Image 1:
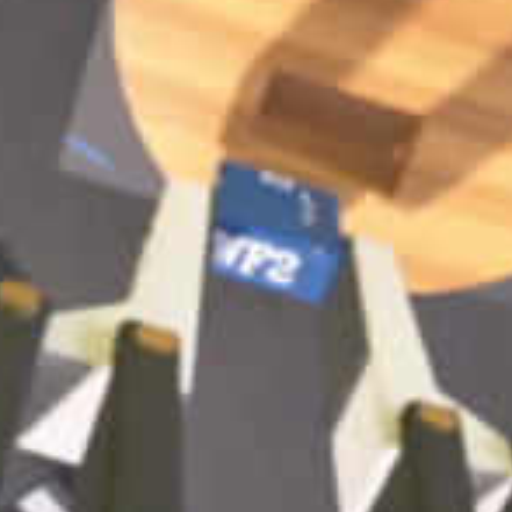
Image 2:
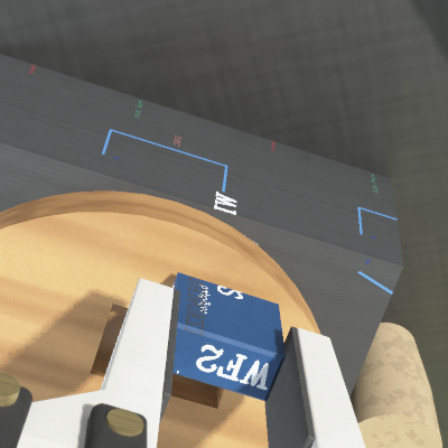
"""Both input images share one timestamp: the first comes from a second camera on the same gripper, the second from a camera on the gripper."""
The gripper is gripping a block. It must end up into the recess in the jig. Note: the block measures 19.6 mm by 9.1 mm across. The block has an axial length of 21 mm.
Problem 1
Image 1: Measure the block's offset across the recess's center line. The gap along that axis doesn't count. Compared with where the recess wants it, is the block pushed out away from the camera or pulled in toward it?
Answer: Pushed out
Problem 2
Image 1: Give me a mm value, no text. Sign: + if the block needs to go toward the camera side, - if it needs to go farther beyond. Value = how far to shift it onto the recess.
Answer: 10.4
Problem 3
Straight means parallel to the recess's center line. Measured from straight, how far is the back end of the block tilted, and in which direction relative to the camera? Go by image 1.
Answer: 2°, toward the camera
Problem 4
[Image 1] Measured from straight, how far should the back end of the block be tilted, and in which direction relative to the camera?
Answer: 2°, away from the camera
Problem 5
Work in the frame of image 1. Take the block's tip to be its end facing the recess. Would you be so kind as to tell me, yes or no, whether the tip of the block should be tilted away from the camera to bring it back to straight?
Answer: No
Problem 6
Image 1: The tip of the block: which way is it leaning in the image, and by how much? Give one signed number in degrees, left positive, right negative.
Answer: 2°
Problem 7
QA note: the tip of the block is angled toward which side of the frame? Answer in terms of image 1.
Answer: Left
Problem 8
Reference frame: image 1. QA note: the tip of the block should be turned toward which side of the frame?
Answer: Right
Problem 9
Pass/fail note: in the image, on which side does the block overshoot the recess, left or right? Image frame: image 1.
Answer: Left
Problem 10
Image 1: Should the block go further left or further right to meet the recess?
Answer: right
